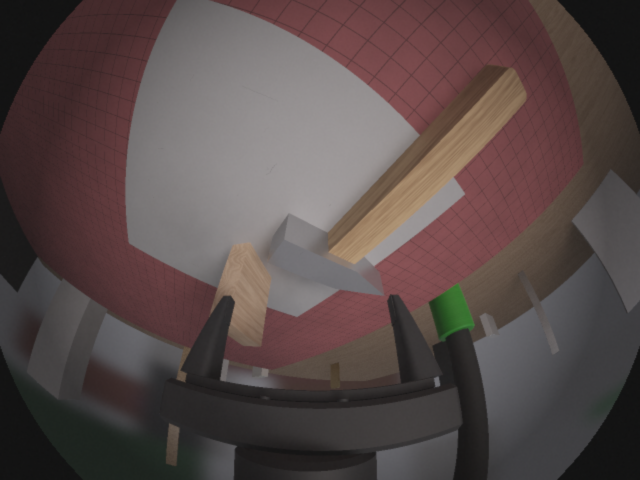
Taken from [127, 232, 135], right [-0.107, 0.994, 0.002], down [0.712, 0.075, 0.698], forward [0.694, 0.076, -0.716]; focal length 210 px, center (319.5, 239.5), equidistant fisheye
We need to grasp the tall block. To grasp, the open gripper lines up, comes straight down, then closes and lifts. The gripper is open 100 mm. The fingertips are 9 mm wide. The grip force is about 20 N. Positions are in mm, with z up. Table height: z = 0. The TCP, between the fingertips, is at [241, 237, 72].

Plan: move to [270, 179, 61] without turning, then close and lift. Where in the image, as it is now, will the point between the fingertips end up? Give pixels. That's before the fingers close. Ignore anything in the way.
[232, 299]

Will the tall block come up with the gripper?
Yes.

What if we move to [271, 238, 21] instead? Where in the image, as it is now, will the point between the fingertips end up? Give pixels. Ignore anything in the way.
[309, 266]

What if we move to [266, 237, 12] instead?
[309, 255]
